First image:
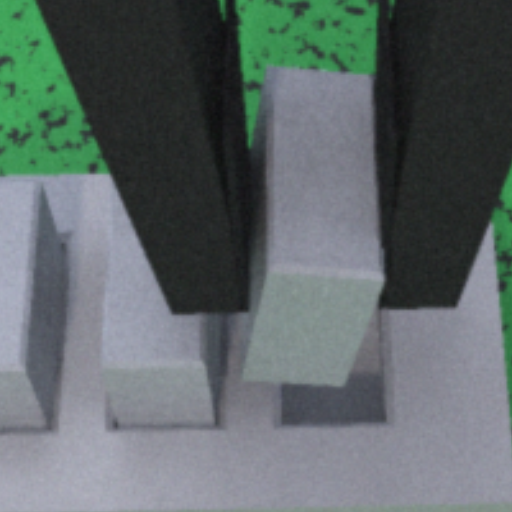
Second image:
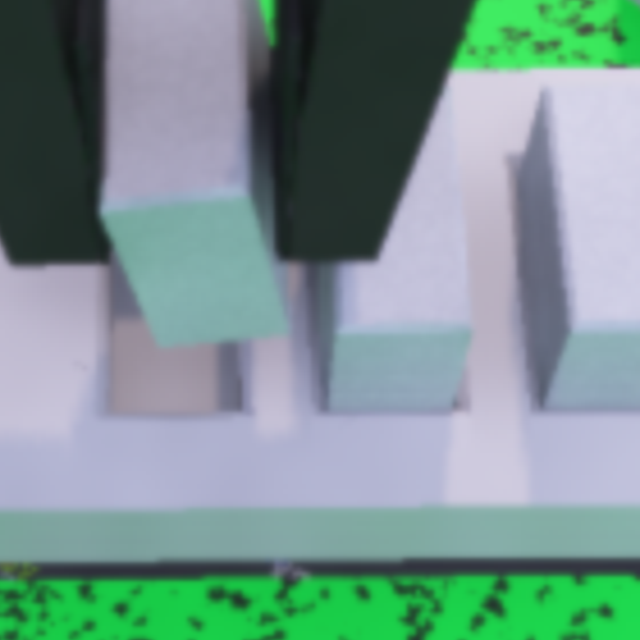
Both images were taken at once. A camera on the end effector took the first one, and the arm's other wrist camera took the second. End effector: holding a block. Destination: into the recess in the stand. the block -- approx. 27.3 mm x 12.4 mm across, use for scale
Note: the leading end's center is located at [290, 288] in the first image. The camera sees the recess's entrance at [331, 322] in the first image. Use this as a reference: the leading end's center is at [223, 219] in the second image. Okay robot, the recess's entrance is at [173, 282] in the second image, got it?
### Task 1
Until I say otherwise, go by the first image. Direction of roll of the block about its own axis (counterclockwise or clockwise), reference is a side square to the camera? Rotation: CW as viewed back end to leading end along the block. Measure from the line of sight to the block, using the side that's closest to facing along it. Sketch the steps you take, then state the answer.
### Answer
Across its leading end, its midline runs from [246, 285] to [334, 291]
Square to the camera, that would run from [247, 276] to [333, 300]
So it's rolled about 14° counterclockwise
Answer: counterclockwise

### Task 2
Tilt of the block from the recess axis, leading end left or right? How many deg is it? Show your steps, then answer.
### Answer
Leading end at [290, 288]
20 mm back along its center line: [317, 192]
If it were straight, that would be at [285, 192]
The difference has a component of 31.3 px right
At about 9.04 px/mm, that's 31.3 / 9.04 = 3.5 mm
Its back end leans asin(3.5 / 20) = 10° that way, so its leading end points left
Answer: 10° left

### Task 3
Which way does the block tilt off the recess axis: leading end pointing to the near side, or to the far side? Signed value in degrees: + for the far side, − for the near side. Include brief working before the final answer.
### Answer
If it were straight, the block would be seen about 32° from end-on
It's seen about 33° from end-on
Its back end leans 33 - 32 = 1° to the far side, so its leading end points to the near side
Answer: -1

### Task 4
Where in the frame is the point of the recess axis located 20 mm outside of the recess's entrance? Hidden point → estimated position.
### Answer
[330, 236]

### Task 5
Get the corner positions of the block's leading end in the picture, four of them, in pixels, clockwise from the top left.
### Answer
[246, 198], [331, 205], [337, 383], [246, 378]

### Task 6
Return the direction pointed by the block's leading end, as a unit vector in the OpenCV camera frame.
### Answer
[-0.16, 0.44, 0.88]

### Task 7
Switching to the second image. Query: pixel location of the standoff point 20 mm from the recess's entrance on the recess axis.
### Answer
[168, 170]

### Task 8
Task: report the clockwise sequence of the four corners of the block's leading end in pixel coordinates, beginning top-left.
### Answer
[167, 114], [276, 102], [283, 332], [166, 344]

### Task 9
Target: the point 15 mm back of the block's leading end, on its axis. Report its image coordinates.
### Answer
[194, 129]

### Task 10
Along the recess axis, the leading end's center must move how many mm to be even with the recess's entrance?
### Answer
10.2 mm

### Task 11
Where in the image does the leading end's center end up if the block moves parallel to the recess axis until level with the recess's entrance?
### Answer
[222, 274]

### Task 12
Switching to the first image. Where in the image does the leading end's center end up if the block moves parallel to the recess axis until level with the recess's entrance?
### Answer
[292, 330]
